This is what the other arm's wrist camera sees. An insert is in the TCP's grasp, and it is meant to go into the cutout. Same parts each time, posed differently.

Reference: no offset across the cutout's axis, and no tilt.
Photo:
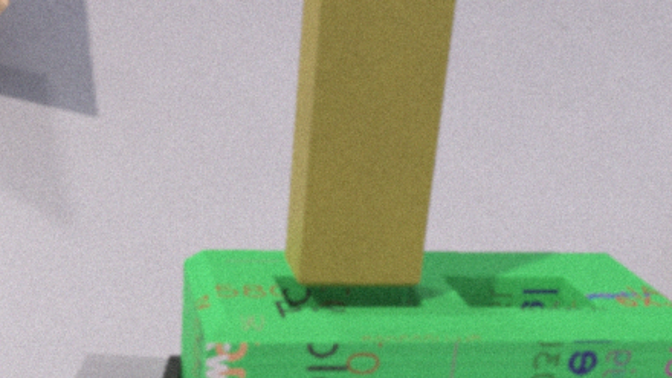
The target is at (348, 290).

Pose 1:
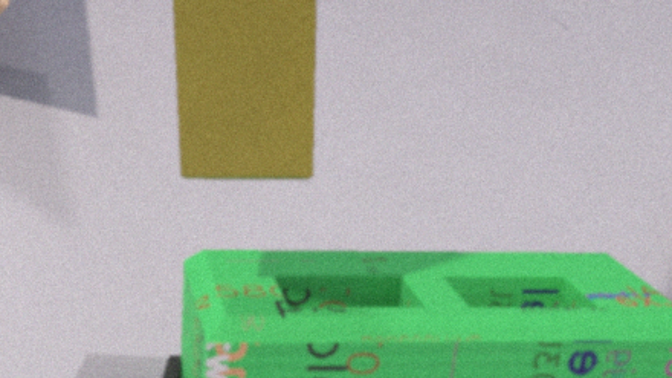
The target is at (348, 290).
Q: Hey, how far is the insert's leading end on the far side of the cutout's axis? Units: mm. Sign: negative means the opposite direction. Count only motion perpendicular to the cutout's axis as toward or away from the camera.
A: -3
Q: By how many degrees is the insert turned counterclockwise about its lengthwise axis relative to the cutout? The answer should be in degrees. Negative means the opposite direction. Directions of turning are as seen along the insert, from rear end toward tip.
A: -10
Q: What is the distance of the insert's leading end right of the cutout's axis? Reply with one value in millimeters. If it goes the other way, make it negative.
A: -11
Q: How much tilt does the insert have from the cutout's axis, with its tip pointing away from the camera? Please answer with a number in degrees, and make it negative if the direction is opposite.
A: 5

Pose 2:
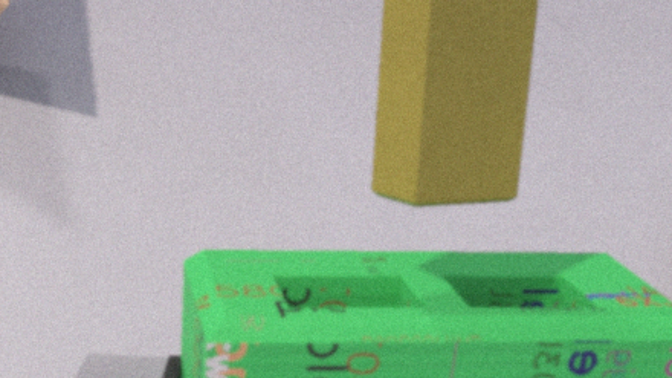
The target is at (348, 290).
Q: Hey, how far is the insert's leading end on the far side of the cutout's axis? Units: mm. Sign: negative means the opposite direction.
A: 3
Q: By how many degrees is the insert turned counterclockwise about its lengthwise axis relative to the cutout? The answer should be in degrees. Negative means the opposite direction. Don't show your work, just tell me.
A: 18
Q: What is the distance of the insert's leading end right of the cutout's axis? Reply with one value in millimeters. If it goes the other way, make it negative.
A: 8
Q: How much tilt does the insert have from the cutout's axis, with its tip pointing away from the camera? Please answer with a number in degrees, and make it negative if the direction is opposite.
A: -6

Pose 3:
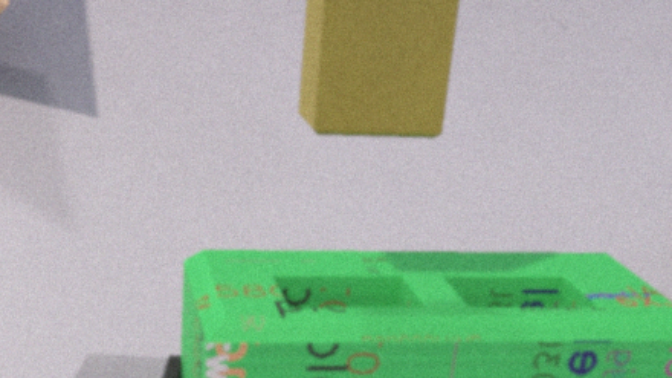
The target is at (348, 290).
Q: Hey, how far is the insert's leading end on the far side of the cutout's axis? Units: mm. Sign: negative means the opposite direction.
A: 0
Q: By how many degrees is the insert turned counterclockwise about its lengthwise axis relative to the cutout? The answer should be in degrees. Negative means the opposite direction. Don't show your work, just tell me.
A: 0
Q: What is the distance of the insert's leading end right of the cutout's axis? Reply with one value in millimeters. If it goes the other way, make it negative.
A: 0
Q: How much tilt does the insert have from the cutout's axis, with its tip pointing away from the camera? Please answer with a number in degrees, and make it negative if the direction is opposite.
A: 0

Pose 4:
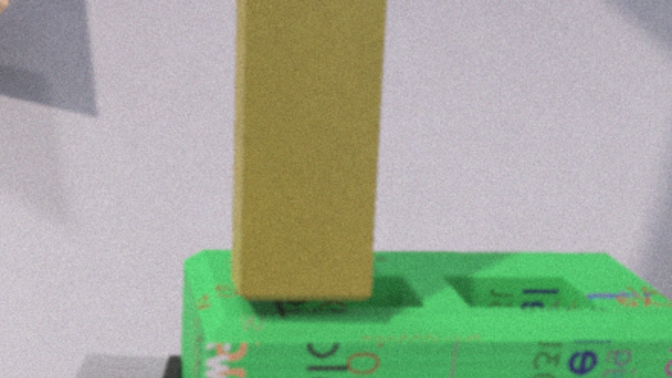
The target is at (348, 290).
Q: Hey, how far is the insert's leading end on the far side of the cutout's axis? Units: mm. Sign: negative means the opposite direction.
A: -7
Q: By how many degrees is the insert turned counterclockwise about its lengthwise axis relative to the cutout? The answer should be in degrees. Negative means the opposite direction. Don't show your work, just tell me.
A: -2
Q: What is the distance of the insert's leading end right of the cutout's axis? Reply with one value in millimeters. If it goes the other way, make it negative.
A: -5
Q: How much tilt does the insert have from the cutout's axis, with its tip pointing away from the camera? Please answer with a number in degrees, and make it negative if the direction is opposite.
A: -9
